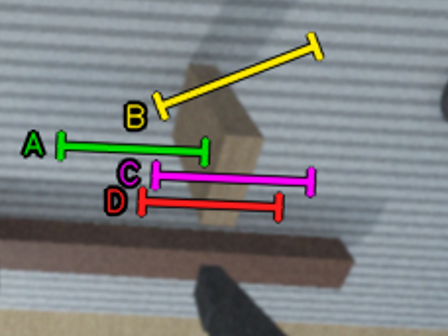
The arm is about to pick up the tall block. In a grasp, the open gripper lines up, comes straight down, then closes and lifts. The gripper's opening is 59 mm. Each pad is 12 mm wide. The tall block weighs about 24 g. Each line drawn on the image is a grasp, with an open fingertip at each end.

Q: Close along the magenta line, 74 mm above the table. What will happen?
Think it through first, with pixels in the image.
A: Open fingertips: (155, 175) and (310, 182)
Way in: clear.
The fingers overlap it by 4 mm from their tips.
Width at the pads: 13 mm
Once gripped, the pads press on it head-on.
Weight: about 24 g
Center of mass: (209, 137), 0 mm horizontally from the middle of where it's gripped
The pads can hold that.
Answer: It's held firmly, and lifts cleanly.
